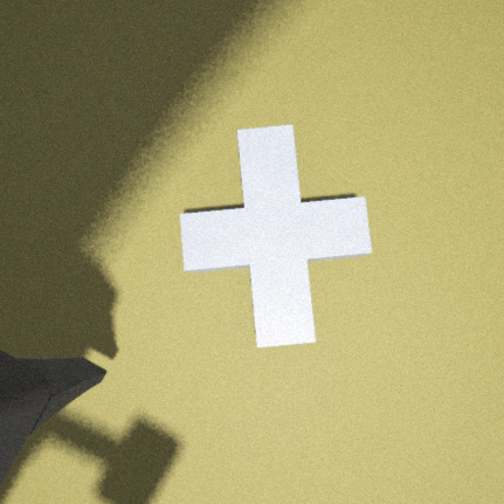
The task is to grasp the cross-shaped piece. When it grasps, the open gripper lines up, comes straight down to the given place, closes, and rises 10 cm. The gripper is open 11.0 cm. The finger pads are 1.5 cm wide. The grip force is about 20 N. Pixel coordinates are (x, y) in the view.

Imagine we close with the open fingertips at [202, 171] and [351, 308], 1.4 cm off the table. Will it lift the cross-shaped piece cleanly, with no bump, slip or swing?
Yes
